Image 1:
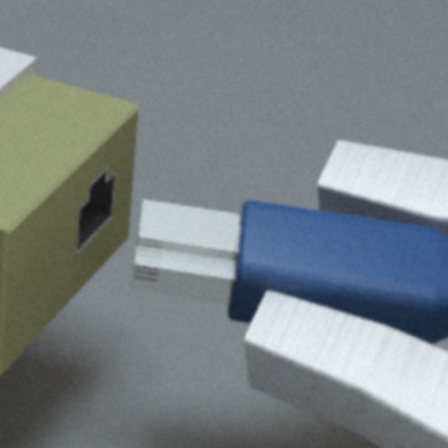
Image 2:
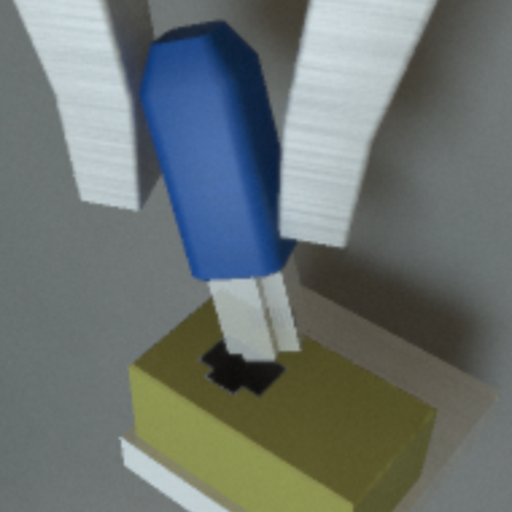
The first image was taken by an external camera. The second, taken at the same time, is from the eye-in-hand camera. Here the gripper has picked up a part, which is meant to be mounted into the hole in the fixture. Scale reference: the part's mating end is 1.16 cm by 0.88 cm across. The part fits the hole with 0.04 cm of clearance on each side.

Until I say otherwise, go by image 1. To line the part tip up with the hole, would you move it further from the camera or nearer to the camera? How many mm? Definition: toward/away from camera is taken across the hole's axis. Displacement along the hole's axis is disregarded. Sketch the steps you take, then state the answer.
Image 1: leading end at (135, 244), hole at (95, 212)
Image 2: leading end at (270, 341), hole at (242, 364)
Let g be the gap along the axis, d the offset away from image 1's camera, and s the offset downward in image 1
s ≈ 2.9 mm
In image 1 it looks 7.1 mm out along the axis: 0.94 g + 0.34 d = 7.1
In image 2 it looks 3.6 mm out along the axis: 0.66 g + 0.71 d + 0.25 s = 3.6
Solving: g = 9.2 mm, d = -4.5 mm
Final answer: 4.5 mm further

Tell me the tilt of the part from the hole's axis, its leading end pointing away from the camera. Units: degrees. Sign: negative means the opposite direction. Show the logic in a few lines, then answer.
If it were straight, the part would be seen about 71° from end-on
It's seen about 91° from end-on
Its back end leans 91 - 71 = 20° further from the camera, so its leading end points nearer to the camera
Final answer: -20

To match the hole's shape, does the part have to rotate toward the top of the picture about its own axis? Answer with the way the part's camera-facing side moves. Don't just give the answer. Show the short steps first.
Across its leading end, its midline runs from (131, 276) to (140, 212)
Matched to the hole, that would run from (133, 265) to (138, 224)
So it's rolled about 23° toward the bottom of the picture
Final answer: yes

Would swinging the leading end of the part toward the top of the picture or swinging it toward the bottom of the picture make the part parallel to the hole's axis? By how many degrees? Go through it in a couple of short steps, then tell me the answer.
Leading end at (135, 244)
30 mm back along its center line: (335, 274)
If it were straight, that would be at (325, 301)
The difference has a component of 28.4 px toward the top of the picture
At about 6.95 px/mm, that's 28.4 / 6.95 = 4.1 mm
Its back end leans asin(4.1 / 30) = 8° that way, so its leading end points toward the bottom of the picture
Final answer: 8 degrees up

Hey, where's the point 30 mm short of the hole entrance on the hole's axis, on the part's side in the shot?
(278, 266)

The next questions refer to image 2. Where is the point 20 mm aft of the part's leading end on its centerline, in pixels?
(240, 226)

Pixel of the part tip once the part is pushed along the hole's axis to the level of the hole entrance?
(268, 379)

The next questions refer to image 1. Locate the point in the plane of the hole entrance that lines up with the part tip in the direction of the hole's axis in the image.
(80, 227)

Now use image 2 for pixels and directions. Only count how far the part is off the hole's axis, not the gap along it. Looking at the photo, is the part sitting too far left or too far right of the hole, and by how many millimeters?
Too far right, 4.3 mm

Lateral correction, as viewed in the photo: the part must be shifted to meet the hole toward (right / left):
Left
